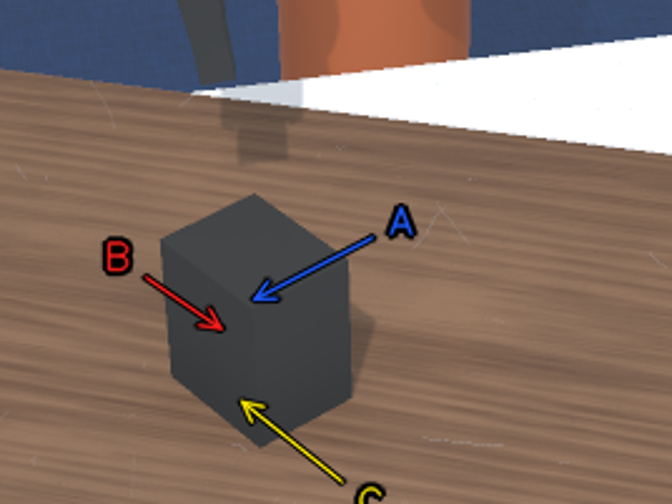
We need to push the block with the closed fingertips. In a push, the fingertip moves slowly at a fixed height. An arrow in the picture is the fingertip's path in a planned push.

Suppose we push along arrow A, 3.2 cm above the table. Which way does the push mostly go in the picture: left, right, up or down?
left

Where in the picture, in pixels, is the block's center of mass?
(257, 319)

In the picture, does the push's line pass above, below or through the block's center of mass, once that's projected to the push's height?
Above it

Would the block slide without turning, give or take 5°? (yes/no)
no
